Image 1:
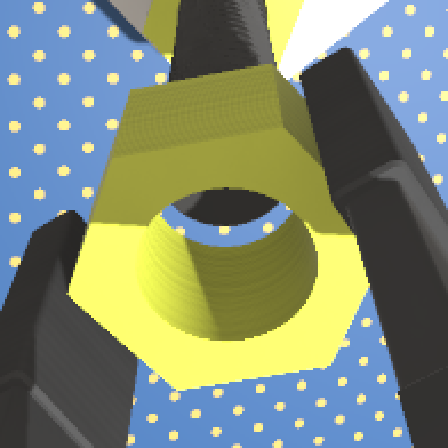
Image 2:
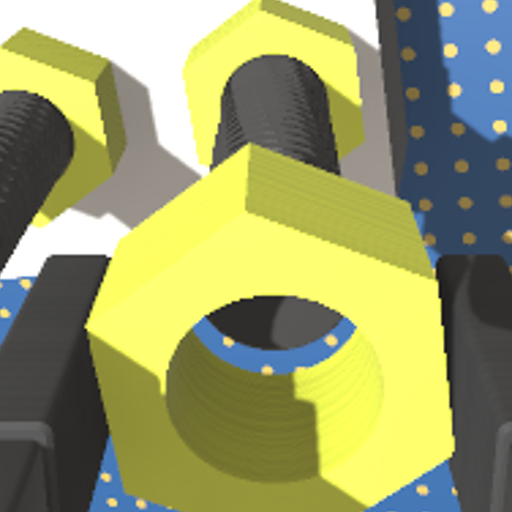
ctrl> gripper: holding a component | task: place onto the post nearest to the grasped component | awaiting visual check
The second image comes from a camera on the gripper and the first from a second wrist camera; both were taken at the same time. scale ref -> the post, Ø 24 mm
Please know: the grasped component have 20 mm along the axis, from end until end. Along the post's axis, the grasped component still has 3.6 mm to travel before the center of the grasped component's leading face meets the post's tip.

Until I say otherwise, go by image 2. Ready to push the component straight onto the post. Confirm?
Yes. It's lined up and straight, so push it straight on.
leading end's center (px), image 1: (225, 182)
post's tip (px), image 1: (224, 170)
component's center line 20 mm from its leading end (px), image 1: (226, 265)
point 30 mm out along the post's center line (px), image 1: (226, 298)
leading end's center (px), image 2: (274, 295)
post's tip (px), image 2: (274, 281)
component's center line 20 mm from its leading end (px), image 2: (274, 390)
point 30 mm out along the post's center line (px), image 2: (274, 430)
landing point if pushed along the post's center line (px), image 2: (274, 281)
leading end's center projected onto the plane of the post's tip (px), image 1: (225, 170)
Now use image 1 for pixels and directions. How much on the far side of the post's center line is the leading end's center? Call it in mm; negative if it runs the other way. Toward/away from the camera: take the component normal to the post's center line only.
0.0
